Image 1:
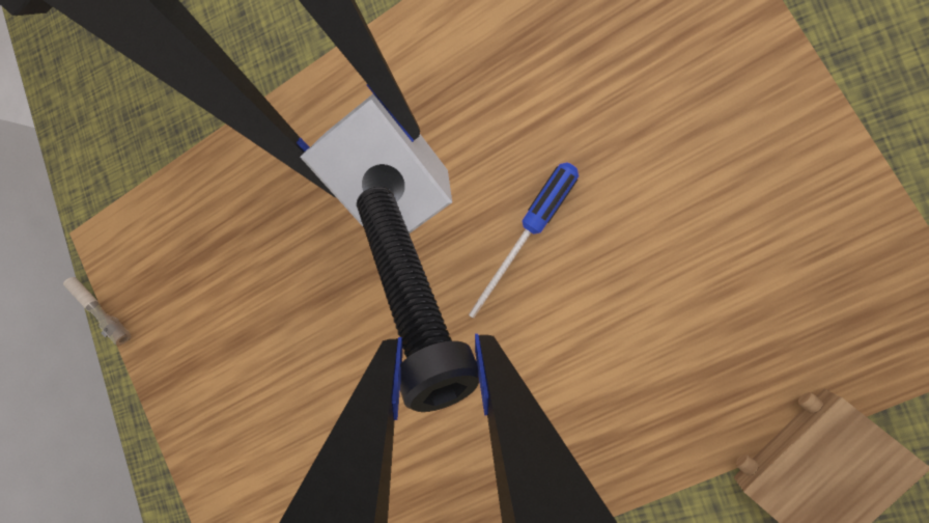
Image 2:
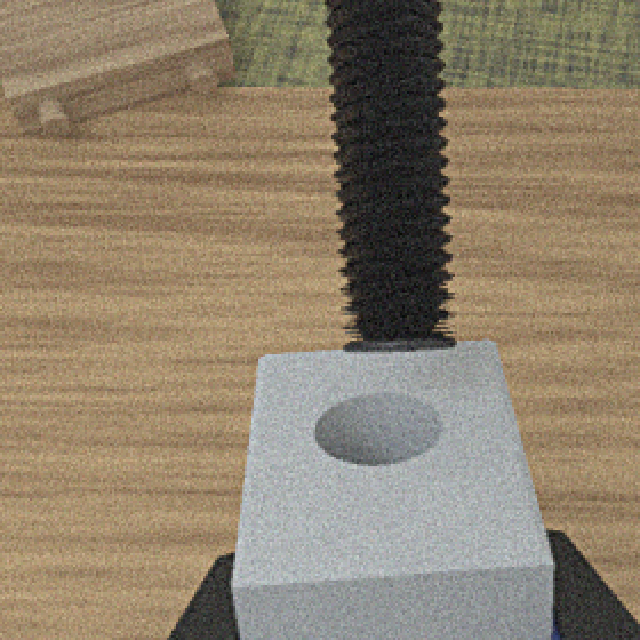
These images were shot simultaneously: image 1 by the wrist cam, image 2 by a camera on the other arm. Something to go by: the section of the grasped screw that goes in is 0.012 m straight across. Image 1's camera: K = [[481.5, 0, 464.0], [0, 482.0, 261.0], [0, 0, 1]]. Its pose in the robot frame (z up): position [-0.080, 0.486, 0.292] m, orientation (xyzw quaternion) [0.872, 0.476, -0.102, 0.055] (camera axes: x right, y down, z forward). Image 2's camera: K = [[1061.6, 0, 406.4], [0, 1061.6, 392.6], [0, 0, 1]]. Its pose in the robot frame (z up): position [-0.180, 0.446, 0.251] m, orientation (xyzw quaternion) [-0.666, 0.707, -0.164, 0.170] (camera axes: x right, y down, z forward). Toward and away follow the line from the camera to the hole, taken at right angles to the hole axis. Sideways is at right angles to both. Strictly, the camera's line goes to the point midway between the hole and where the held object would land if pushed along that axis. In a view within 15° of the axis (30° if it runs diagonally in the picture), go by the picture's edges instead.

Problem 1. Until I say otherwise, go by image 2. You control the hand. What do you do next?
Swing the grasped screw's back end 32° towards the camera, pivoting on its tip. Move the grasped screw 2.7 mm left and 0.6 mm towards the camera. Then guide it straight in.
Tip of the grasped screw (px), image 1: [375, 200]
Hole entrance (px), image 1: [383, 185]
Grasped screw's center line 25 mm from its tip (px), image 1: [397, 262]
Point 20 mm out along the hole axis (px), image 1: [377, 205]
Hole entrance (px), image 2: [378, 427]
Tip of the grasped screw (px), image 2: [400, 350]
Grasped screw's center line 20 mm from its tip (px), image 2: [390, 151]
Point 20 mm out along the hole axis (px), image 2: [366, 252]
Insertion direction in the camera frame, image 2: [0.05, 0.85, 0.53]
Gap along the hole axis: 8.8 mm
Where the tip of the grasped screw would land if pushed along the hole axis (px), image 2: [404, 422]
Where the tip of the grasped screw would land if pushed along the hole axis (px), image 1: [377, 191]
